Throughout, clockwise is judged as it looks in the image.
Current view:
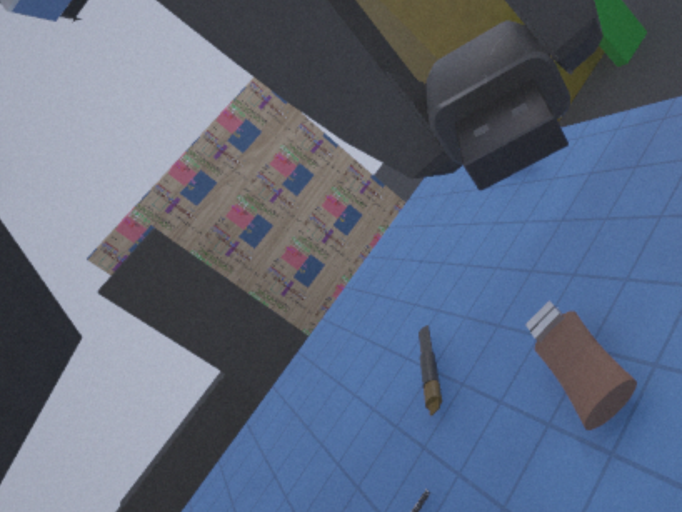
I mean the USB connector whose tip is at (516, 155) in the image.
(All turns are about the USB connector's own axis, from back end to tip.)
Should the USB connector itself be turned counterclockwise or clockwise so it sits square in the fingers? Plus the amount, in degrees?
Counterclockwise, 13.6°
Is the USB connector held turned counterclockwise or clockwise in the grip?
Clockwise
